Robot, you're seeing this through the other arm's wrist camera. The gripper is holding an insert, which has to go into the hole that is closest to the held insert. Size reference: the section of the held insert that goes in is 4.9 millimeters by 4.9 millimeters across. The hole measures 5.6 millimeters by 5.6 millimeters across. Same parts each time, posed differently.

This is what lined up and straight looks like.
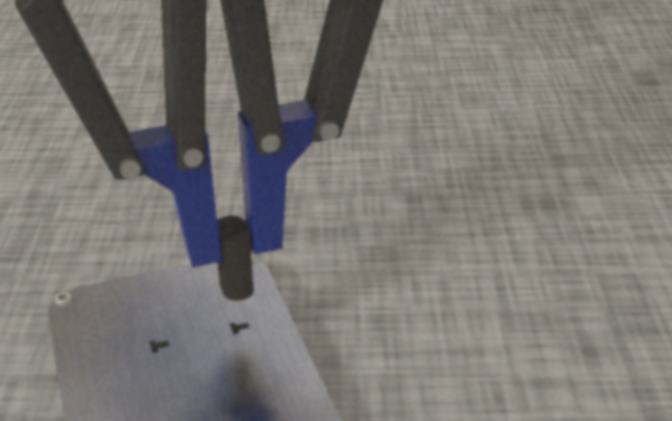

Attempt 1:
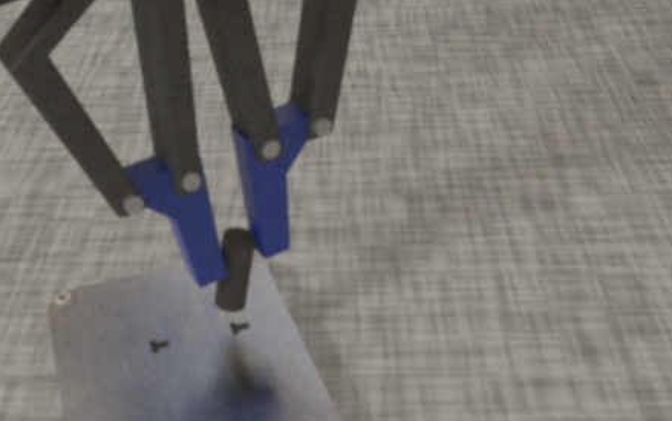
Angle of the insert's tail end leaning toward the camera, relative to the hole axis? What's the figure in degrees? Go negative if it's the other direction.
-3

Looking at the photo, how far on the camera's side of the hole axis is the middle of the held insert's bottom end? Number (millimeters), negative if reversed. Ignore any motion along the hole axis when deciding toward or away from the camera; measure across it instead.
0.4

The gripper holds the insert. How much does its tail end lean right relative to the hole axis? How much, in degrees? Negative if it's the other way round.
11
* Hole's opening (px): (240, 327)

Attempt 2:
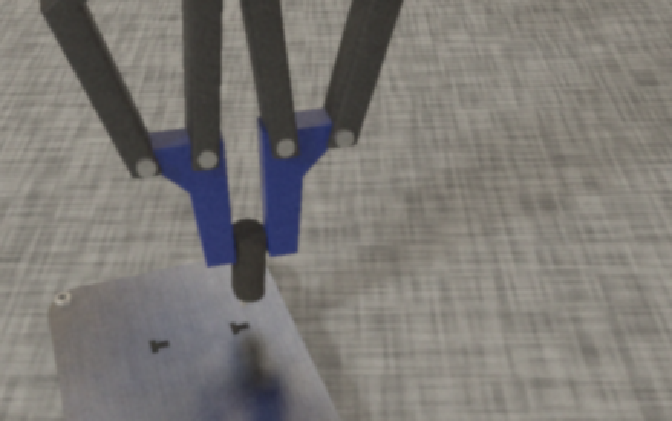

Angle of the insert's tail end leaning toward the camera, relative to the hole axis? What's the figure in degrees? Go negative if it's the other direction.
0

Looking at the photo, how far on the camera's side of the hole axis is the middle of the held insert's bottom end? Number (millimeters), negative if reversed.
-3.9

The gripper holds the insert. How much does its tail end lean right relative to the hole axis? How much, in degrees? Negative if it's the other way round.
4
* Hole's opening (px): (240, 327)

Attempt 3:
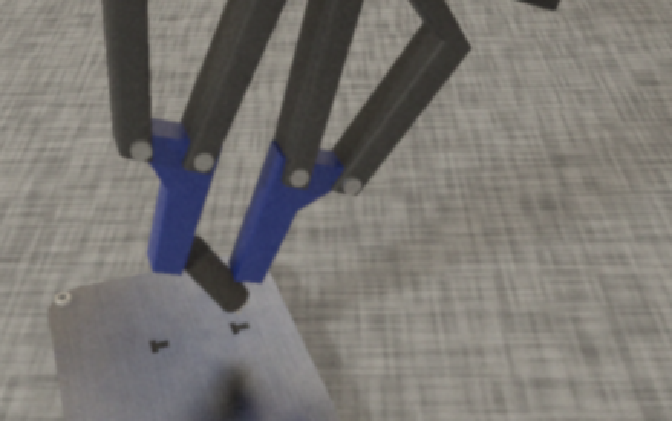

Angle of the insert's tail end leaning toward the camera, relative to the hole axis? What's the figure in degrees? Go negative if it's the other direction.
6

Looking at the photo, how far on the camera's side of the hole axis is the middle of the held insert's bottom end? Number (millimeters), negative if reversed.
4.1

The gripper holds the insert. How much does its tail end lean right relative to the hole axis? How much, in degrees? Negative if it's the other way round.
-29
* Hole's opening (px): (240, 327)

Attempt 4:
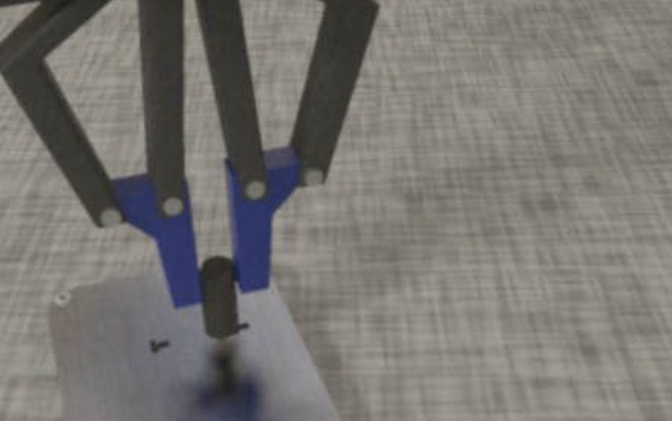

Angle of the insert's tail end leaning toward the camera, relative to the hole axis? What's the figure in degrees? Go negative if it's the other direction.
0

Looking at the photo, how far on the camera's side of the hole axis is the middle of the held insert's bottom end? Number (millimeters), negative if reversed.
3.9

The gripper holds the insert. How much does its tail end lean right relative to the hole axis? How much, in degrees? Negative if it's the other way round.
0
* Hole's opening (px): (240, 327)

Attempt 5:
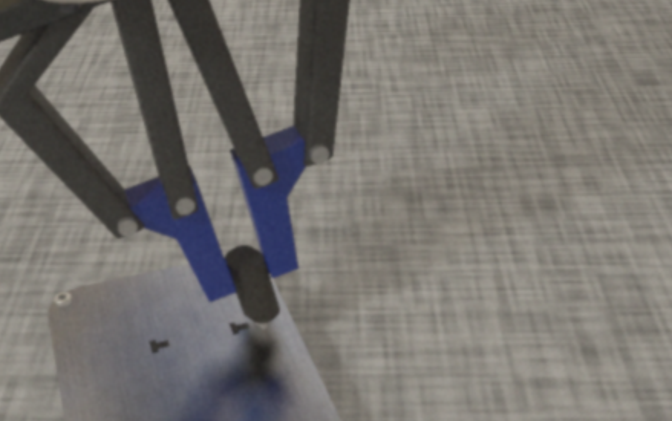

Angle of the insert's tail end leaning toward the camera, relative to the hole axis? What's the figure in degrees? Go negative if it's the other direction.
2

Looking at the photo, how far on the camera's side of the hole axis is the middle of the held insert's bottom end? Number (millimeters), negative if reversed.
-0.8

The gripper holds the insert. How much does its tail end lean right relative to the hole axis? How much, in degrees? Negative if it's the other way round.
-11
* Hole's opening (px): (240, 327)

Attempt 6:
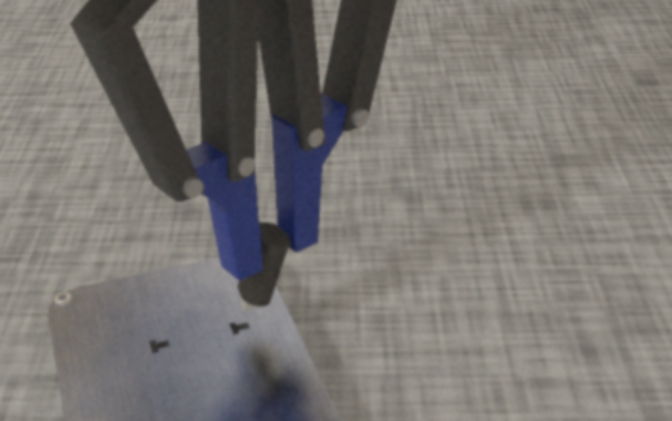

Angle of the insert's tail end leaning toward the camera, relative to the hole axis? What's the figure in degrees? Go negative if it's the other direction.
-4

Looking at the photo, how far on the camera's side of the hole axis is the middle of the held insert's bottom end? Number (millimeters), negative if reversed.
0.4

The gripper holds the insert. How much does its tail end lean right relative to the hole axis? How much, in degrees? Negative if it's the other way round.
18
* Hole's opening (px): (240, 327)

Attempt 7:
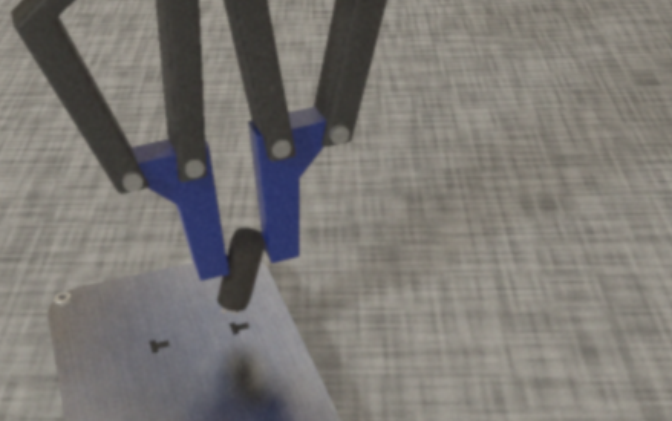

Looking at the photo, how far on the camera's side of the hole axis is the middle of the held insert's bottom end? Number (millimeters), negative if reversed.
1.8

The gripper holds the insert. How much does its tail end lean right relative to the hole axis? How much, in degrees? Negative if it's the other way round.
15
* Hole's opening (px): (240, 327)
